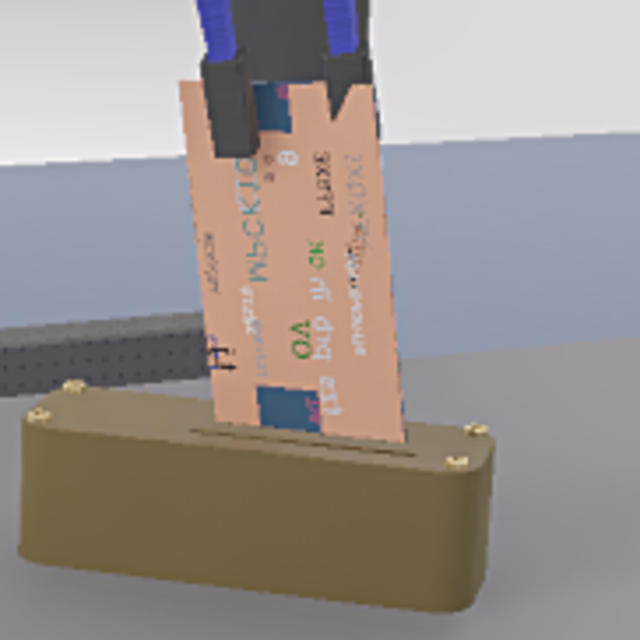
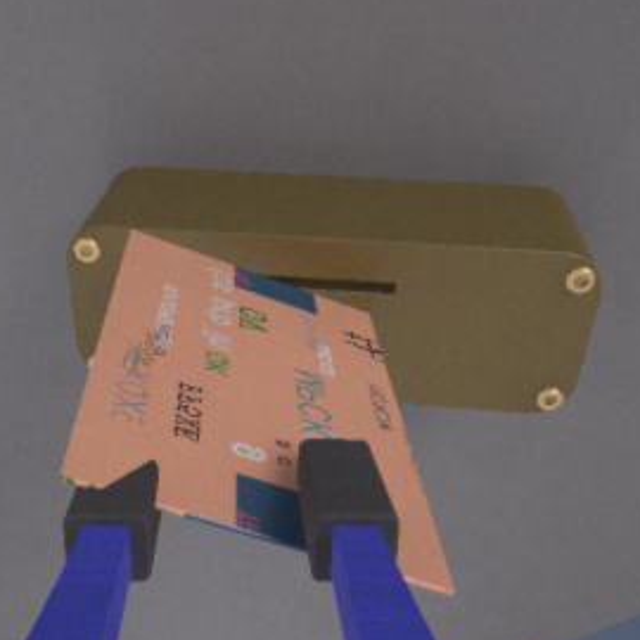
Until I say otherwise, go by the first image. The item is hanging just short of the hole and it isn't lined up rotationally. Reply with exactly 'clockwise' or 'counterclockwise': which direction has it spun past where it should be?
clockwise
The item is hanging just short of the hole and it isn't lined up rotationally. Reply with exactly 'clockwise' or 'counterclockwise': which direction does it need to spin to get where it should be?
counterclockwise
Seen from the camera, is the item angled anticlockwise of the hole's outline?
No
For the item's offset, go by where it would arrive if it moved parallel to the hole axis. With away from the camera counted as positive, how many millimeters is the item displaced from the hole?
-4.2 mm
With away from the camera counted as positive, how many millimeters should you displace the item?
4.2 mm
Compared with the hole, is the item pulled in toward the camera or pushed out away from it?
Pulled in
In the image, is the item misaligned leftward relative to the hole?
No
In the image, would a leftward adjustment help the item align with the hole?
Yes
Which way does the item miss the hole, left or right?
right
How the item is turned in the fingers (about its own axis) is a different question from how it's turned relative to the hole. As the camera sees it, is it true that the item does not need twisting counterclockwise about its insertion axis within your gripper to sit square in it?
No
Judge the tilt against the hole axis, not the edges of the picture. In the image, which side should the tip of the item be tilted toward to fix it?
Left
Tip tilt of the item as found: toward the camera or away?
As found, the tip is tilted 3° away from the camera.
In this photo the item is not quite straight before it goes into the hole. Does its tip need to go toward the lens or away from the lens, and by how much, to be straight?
Toward the lens, 3°
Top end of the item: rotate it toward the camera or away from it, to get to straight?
Away
